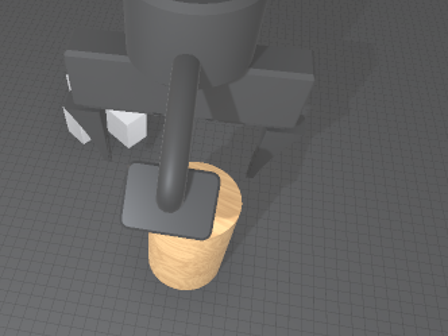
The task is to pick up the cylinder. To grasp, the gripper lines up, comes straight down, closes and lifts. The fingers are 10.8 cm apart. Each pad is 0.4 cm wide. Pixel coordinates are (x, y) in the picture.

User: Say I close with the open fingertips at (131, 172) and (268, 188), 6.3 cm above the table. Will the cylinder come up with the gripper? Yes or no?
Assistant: No
